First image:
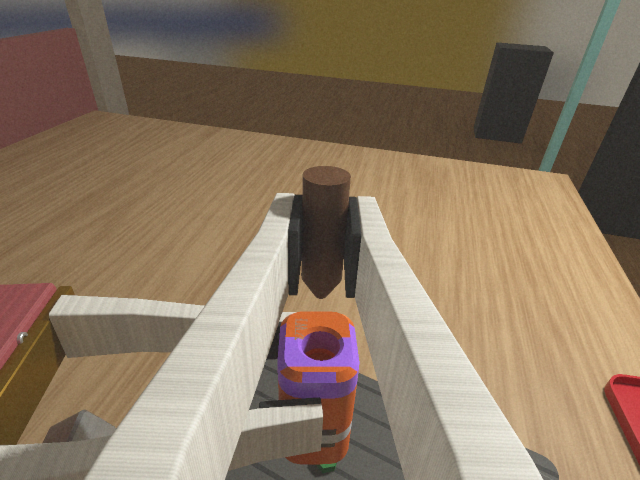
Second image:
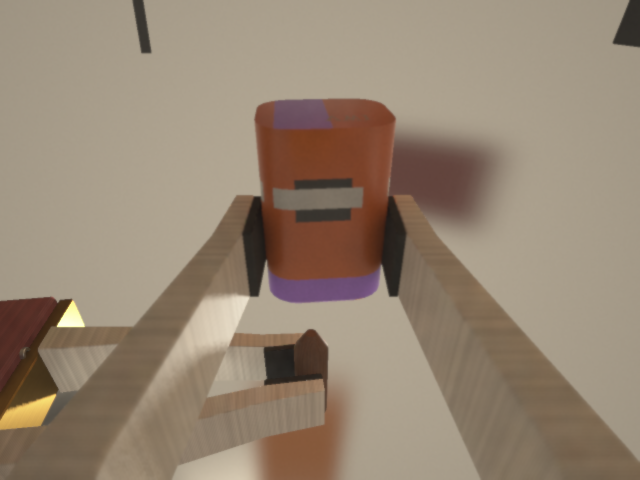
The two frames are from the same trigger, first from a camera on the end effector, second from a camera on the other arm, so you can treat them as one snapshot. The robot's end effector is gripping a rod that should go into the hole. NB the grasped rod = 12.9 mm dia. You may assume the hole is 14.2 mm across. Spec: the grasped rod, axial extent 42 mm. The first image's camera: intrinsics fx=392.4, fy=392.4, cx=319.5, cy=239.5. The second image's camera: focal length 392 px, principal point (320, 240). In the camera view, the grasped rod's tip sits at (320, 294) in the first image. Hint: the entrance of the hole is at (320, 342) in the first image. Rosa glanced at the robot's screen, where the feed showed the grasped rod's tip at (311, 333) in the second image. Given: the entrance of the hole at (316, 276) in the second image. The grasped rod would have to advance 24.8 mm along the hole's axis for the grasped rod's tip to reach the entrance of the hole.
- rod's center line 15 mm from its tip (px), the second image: (311, 361)
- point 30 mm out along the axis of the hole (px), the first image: (324, 277)
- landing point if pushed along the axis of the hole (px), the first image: (318, 347)
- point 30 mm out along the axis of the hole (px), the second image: (317, 340)

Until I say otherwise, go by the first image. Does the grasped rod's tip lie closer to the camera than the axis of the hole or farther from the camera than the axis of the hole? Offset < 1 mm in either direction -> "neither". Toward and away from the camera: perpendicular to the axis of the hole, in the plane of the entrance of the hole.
closer

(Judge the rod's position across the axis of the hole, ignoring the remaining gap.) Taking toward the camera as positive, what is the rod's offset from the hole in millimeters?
2 mm

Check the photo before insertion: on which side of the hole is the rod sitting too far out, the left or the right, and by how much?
The left, 1 mm
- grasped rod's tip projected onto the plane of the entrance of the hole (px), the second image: (310, 278)

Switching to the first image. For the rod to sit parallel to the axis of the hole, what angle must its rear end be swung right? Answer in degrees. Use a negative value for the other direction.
0
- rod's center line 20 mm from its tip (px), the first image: (323, 243)
